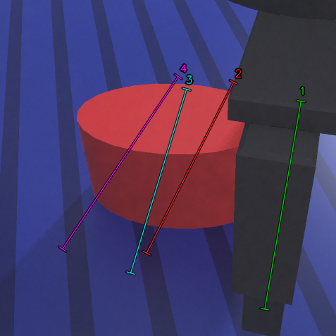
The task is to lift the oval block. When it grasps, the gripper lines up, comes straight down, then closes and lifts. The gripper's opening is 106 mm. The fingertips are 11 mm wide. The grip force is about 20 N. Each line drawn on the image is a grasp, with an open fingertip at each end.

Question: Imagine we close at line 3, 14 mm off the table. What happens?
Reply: It's held firmly, and lifts cleanly.
